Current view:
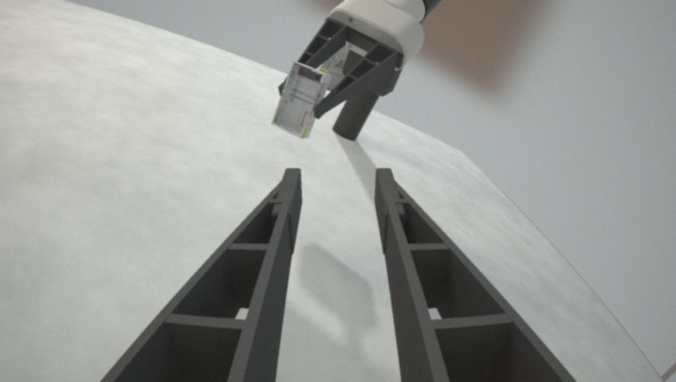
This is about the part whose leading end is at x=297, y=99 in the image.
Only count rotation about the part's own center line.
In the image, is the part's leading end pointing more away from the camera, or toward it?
toward
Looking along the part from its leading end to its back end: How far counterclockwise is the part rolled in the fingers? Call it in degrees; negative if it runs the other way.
+7
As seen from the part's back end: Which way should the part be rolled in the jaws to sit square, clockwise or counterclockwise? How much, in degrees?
counterclockwise, 7 deg
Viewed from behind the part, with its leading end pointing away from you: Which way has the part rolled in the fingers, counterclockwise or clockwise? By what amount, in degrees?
clockwise, 7 deg
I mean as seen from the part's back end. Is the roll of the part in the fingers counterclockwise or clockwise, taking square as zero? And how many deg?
clockwise, 7 deg
